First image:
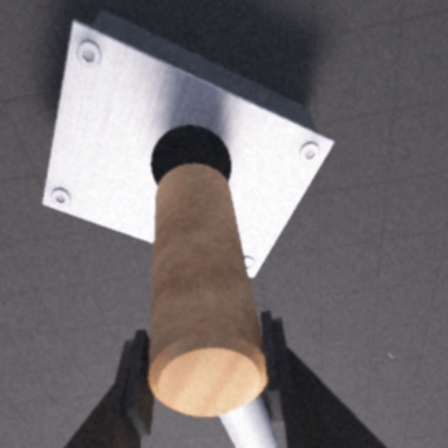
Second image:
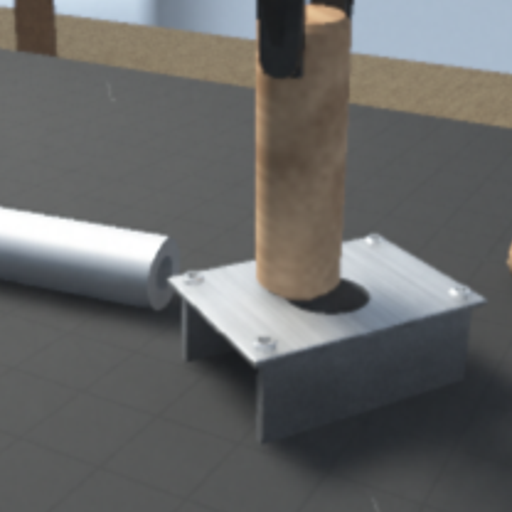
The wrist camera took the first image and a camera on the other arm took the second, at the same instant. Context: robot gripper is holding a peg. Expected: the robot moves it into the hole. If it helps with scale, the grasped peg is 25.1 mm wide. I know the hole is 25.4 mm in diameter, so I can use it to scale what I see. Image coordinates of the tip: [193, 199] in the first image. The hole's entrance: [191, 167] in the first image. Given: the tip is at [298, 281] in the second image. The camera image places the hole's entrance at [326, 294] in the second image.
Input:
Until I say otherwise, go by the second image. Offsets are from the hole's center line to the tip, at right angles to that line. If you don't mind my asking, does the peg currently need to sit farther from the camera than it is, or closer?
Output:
closer
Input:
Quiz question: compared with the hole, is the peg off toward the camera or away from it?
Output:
Away from it
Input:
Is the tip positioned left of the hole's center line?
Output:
Yes
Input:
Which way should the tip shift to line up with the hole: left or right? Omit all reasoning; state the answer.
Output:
Right
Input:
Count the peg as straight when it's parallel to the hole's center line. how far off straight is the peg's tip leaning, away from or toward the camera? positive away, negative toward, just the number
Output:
+4°
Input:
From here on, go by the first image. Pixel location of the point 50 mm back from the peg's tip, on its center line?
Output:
[202, 296]
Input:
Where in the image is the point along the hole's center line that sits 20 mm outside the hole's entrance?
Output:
[188, 201]
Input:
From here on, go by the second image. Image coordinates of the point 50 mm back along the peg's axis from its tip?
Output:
[301, 121]
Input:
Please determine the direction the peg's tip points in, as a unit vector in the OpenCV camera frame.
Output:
[-0.03, 0.91, 0.42]
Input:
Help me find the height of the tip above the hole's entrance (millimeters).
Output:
1 mm
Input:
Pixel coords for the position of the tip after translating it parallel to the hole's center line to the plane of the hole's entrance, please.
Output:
[297, 285]
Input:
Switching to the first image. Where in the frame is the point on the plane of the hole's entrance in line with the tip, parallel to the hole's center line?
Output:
[193, 197]
